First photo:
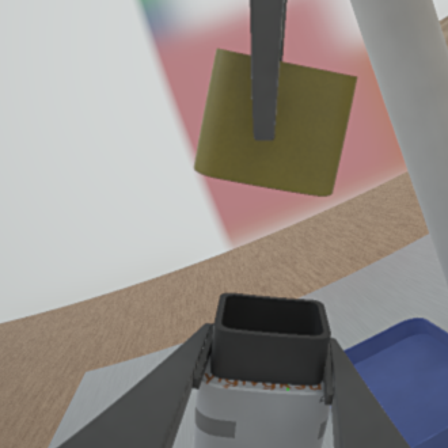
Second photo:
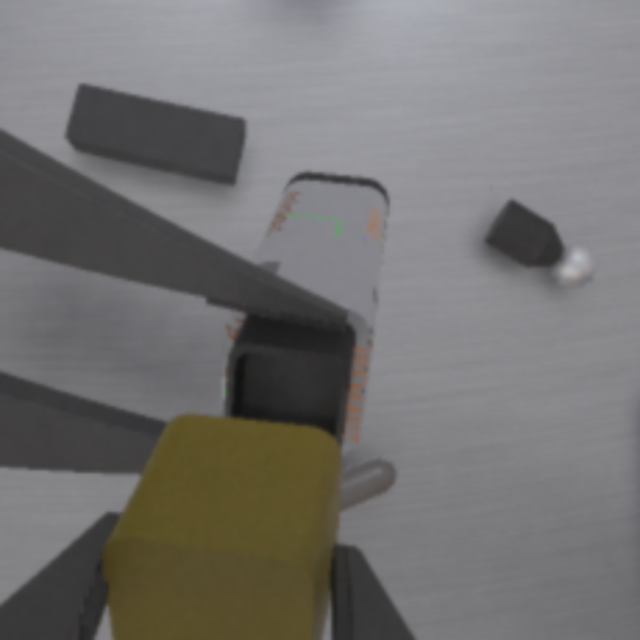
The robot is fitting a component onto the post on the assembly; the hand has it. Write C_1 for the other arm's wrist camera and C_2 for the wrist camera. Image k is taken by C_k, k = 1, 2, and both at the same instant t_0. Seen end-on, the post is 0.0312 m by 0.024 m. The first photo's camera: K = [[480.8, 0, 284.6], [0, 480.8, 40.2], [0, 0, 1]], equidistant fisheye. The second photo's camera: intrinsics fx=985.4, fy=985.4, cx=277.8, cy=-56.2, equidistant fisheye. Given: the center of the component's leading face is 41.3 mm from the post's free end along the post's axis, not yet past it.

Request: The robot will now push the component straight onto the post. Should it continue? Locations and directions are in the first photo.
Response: No. Swing the component's rear end 5 deg left, pivoting on its leading end. Roll it 4 deg clockwise, as seen from its rear end. Move the component 7.0 mm right. Then slide it straight on.

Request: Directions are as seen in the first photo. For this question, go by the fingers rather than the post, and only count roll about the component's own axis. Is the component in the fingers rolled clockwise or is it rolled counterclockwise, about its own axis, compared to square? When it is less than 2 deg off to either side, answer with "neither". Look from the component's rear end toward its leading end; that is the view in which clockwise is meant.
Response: counterclockwise
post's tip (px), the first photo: (272, 314)
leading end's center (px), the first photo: (262, 173)
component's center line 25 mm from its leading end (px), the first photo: (281, 80)
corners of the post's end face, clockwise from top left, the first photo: (220, 290), (323, 300), (332, 339), (212, 329)
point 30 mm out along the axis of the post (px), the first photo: (284, 217)
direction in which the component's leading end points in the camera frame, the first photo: [-0.20, 0.98, -0.04]
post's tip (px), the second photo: (283, 417)
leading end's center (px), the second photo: (252, 505)
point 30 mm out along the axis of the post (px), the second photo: (260, 501)
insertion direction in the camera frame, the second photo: [0.14, -0.04, 0.99]
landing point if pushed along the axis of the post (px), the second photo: (286, 387)
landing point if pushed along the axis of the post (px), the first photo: (247, 312)

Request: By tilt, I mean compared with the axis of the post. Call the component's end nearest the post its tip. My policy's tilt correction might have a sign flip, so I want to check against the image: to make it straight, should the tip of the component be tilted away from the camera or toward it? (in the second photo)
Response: The tip should be tilted away from the camera.

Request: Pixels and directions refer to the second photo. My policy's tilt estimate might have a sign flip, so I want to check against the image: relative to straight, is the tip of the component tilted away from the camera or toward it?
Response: The tip is tilted toward the camera.
